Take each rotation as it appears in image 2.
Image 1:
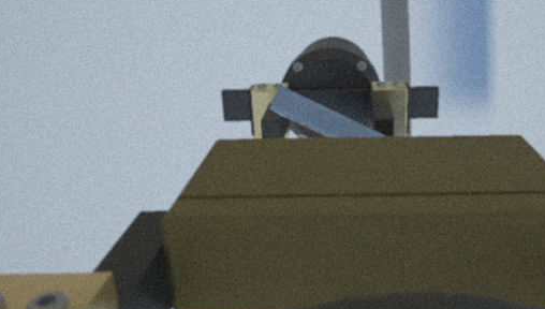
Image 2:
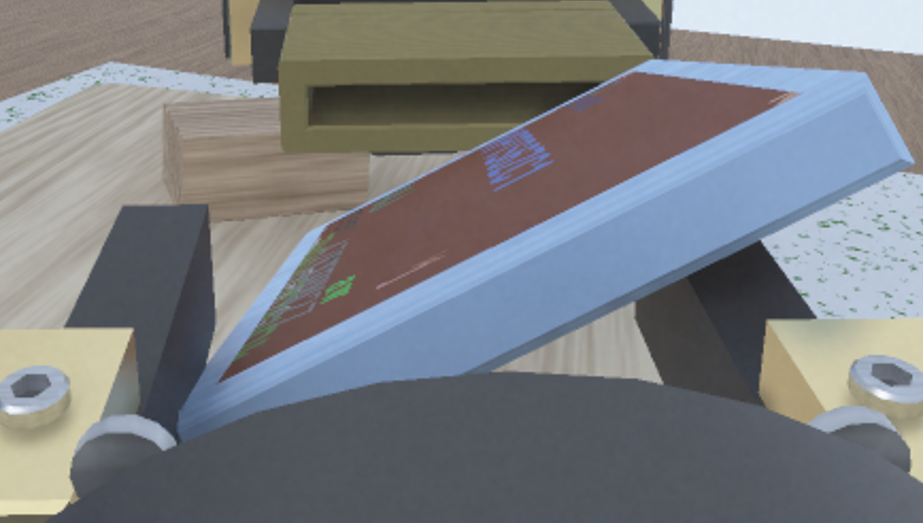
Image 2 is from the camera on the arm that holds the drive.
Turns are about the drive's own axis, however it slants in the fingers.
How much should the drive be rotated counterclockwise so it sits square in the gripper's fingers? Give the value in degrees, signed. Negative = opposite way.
-26.3
